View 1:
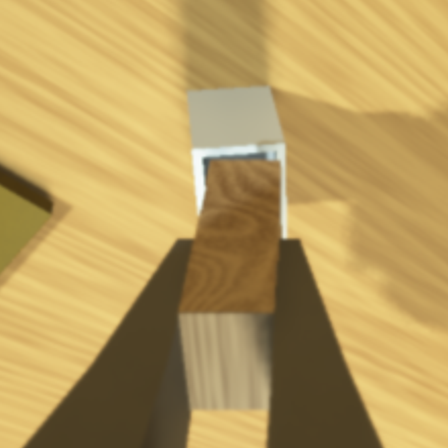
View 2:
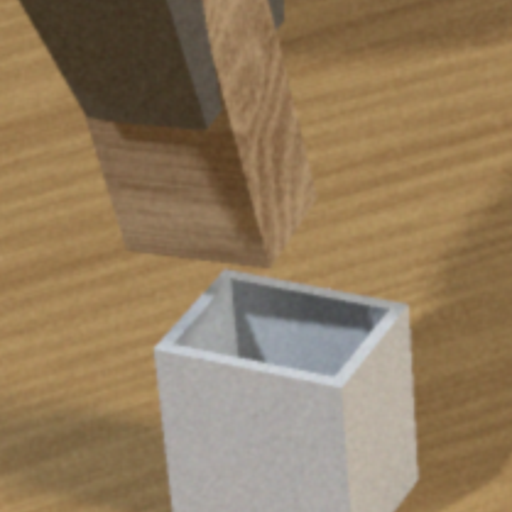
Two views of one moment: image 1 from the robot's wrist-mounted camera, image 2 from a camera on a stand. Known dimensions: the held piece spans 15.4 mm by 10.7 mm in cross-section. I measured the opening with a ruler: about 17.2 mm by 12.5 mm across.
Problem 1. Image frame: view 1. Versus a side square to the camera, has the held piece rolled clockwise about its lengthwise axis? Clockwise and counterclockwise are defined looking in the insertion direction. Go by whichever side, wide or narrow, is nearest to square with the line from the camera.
No
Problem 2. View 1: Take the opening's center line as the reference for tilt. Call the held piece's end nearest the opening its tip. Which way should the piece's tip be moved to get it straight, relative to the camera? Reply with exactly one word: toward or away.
toward
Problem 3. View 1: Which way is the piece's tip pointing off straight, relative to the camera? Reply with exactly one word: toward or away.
away
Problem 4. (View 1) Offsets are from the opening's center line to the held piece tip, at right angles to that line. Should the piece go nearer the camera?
No
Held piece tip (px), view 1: [248, 204]
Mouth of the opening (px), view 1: [241, 197]
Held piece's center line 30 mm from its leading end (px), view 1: [234, 326]
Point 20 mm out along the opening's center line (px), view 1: [254, 271]
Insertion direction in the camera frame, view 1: [-0.17, -0.65, 0.74]
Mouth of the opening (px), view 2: [281, 326]
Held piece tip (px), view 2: [222, 224]
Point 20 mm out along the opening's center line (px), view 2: [265, 143]
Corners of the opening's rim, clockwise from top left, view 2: [230, 278], [390, 309], [334, 377], [172, 344]
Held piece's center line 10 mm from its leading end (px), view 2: [198, 139]
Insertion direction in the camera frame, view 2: [0.10, 0.76, 0.64]
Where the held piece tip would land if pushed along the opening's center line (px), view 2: [230, 315]
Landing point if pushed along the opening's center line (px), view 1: [241, 169]
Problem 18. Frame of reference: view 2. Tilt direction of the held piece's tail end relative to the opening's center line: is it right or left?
Left
